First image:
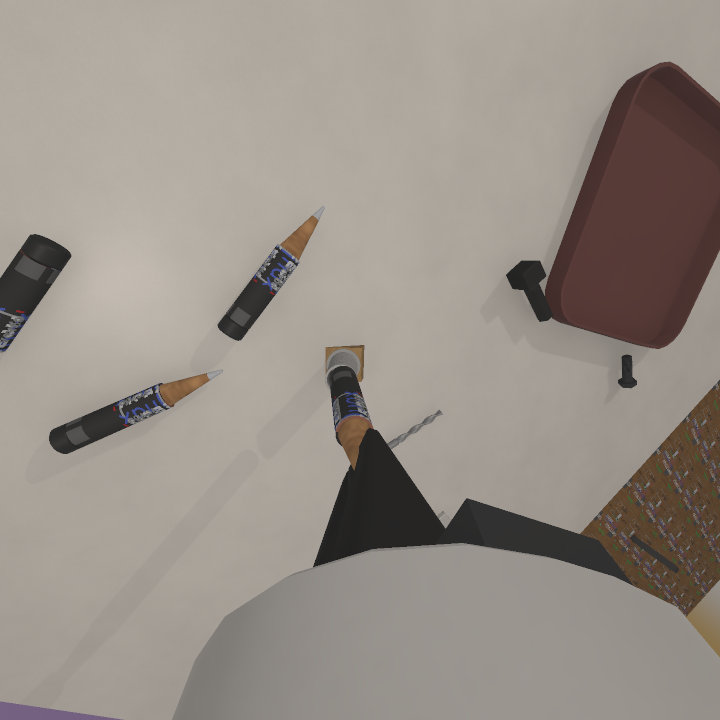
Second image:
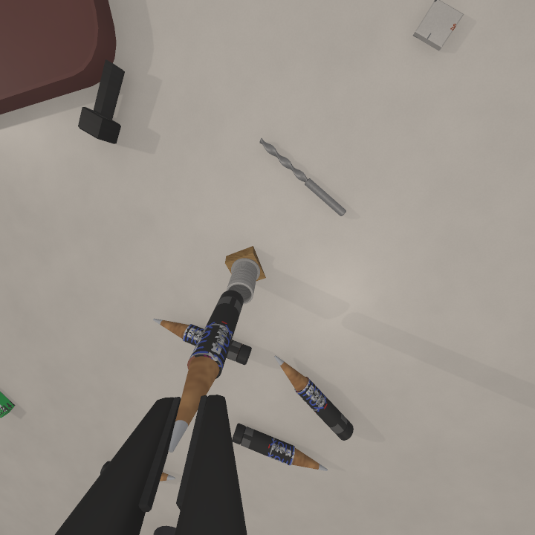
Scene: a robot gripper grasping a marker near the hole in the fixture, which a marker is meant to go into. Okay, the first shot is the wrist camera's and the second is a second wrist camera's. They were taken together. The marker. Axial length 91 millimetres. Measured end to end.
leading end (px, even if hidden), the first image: (342, 377)
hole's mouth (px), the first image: (340, 380)
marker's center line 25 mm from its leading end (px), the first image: (346, 397)
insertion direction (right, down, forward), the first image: [0.00, -0.29, 0.96]
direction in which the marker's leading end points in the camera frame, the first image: [-0.13, -0.33, 0.94]
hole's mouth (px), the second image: (239, 294)
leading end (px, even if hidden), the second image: (232, 299)
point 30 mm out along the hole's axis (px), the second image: (231, 326)
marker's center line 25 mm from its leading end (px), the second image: (222, 322)
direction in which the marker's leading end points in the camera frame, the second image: [0.08, -0.40, 0.92]
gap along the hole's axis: 5.9 mm
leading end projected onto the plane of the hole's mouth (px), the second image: (233, 294)
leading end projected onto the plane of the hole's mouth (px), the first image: (343, 374)

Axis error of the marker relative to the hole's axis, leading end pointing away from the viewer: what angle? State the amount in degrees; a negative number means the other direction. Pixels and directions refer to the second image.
8

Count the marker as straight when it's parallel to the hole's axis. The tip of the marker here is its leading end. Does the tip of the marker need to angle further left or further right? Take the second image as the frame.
Further left

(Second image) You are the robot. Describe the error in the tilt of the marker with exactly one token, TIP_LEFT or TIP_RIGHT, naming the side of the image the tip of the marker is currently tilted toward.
TIP_RIGHT

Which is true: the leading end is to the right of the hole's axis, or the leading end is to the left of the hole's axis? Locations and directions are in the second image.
left

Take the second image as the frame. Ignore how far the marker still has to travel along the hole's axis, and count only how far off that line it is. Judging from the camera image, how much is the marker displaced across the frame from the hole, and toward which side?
3.7 mm toward the left

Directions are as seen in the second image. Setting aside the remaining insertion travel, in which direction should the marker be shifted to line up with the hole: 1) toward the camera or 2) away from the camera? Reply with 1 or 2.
1

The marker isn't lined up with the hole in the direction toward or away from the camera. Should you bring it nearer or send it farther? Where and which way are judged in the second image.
Nearer
